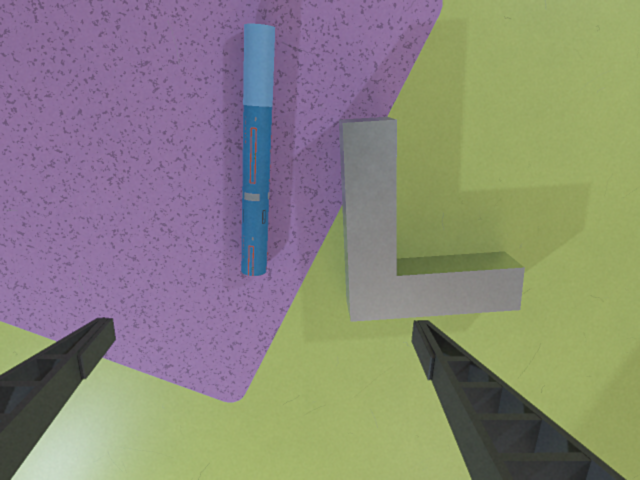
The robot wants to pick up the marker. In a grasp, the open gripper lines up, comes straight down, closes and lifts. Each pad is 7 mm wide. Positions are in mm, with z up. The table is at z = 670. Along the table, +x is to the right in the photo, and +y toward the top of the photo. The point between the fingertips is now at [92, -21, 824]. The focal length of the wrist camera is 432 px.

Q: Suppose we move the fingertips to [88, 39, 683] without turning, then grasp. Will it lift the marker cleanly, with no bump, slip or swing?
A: No.
